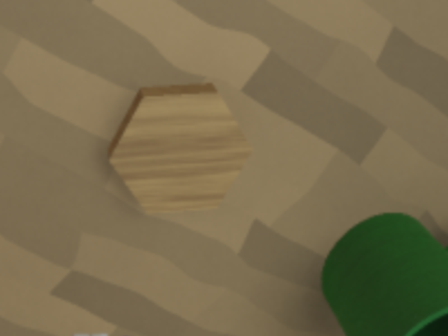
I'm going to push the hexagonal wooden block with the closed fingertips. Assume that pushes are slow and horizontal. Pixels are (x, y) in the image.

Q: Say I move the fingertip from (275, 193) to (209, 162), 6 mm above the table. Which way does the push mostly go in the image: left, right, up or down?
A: left

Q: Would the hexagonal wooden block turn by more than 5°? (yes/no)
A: no
